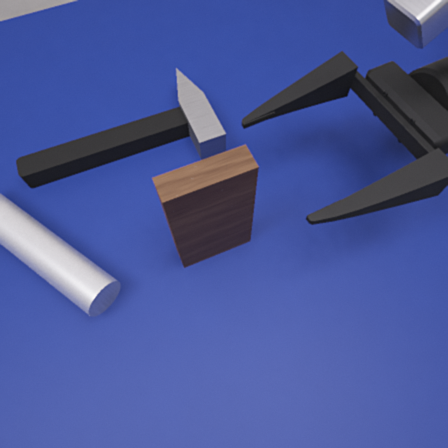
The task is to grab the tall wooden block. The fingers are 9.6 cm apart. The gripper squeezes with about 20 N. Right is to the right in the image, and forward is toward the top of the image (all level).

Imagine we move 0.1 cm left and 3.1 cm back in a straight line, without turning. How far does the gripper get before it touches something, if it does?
All the way
